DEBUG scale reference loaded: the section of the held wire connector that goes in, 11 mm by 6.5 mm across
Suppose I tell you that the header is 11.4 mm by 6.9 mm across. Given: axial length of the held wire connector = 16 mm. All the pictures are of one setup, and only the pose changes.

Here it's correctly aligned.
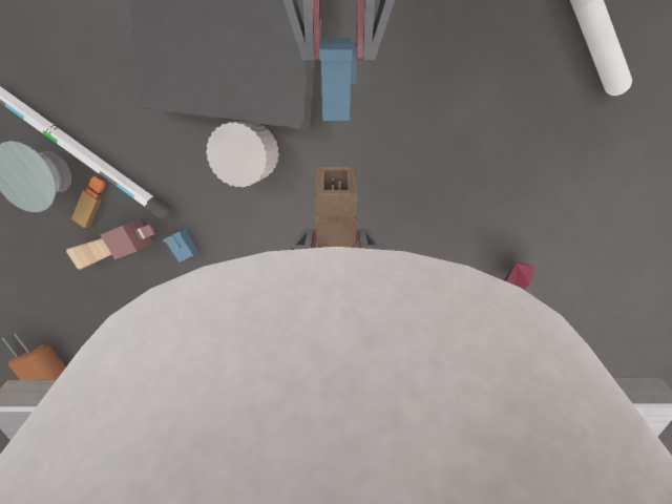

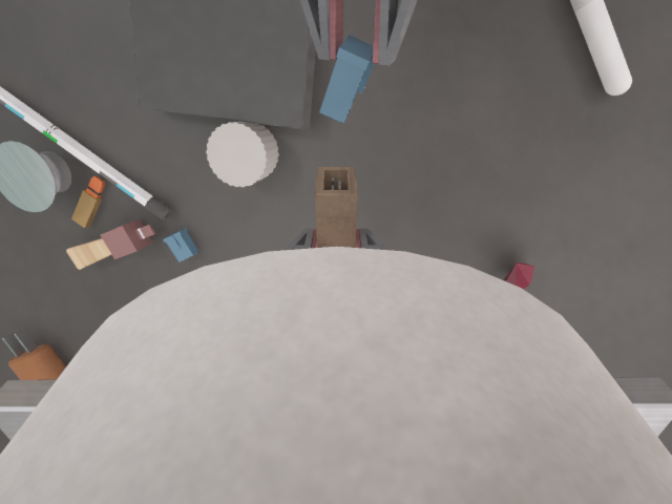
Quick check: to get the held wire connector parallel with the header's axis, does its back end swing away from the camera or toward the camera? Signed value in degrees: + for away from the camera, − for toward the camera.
6.0
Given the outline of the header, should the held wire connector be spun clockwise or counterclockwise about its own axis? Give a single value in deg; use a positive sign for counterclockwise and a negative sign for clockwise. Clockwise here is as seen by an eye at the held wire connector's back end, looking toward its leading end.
11.0
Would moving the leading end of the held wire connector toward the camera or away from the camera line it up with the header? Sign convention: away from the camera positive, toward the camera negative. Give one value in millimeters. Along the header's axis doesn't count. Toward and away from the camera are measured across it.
-1.6
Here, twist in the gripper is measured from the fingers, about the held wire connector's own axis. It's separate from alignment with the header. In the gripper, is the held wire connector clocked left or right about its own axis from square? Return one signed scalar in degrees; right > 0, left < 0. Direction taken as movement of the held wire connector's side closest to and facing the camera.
8.8
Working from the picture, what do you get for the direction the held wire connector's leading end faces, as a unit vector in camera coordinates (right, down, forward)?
[-0.34, 0.66, 0.67]

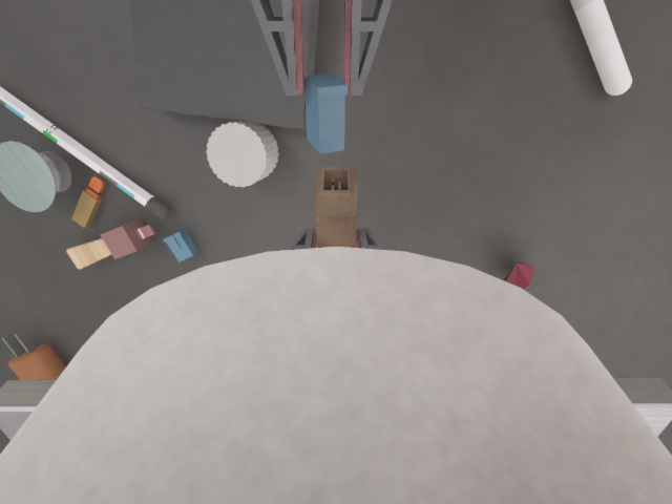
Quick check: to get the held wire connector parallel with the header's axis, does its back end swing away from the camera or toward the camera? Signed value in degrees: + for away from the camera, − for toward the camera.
-3.2
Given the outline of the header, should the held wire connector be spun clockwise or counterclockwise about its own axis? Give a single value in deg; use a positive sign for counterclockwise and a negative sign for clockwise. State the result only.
-20.2
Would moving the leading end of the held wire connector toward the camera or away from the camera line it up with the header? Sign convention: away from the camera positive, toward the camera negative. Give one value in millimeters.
2.5
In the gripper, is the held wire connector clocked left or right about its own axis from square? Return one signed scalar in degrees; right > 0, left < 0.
20.2
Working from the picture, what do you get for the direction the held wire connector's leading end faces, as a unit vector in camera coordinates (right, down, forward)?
[0.00, 0.80, 0.60]

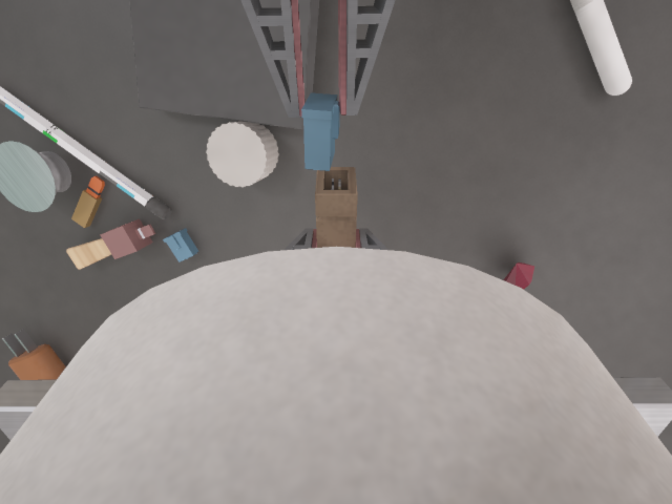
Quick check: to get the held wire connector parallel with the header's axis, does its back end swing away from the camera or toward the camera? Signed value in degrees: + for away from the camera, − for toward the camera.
-0.1
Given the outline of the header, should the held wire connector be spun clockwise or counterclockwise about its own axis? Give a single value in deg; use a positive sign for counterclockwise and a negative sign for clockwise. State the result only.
6.7
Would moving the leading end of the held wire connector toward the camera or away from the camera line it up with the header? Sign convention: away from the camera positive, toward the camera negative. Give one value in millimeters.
1.4
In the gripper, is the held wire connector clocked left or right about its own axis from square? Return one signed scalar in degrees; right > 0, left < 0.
-10.5
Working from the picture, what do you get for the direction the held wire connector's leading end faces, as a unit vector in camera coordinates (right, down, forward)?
[-0.03, 0.77, 0.64]
